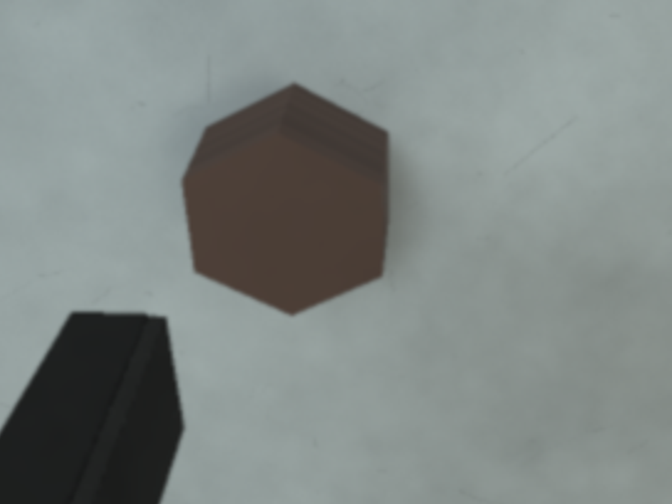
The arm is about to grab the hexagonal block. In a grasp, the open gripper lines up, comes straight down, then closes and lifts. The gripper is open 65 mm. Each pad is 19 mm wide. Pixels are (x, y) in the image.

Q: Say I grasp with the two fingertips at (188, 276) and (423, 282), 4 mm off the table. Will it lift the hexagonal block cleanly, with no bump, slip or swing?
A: No
